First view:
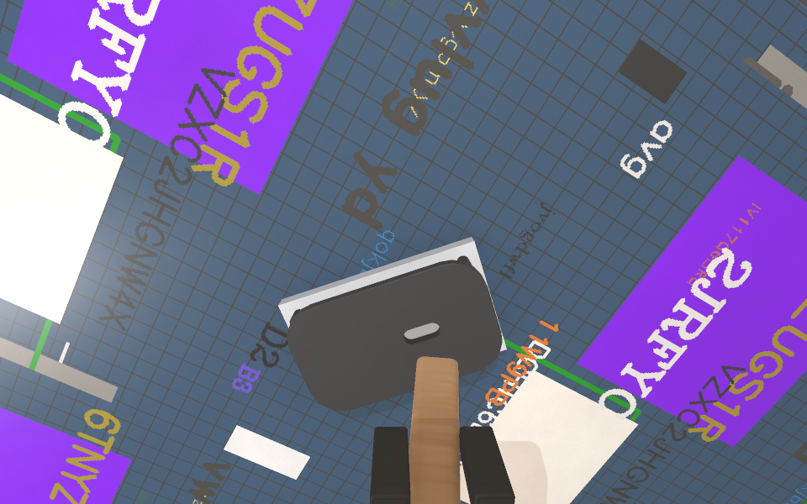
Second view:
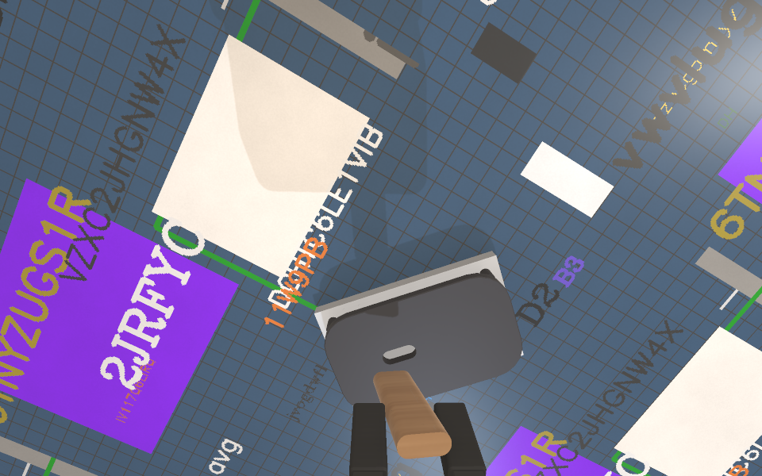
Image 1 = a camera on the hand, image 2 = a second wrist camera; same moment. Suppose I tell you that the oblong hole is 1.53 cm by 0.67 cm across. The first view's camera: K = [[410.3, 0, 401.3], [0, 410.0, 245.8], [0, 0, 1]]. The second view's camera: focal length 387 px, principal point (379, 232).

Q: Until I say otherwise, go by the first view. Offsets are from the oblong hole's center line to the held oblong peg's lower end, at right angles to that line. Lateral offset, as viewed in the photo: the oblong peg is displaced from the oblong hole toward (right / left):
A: Right
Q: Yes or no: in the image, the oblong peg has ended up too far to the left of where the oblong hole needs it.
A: No
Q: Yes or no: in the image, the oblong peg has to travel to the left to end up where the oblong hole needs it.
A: Yes
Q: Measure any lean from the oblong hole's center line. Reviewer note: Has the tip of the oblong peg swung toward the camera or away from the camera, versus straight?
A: The tip has swung 15° toward the camera.
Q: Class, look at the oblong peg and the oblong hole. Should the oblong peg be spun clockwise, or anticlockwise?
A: anticlockwise
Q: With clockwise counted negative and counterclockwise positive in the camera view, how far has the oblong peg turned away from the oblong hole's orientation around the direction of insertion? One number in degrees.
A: -19°
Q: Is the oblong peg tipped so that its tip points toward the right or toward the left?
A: Its tip points toward the right.
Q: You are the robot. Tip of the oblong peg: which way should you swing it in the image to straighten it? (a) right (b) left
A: b
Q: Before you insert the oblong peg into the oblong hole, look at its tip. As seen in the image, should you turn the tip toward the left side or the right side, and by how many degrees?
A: The left side, 10 degrees
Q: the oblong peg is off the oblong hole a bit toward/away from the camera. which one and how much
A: away, 2.1 mm
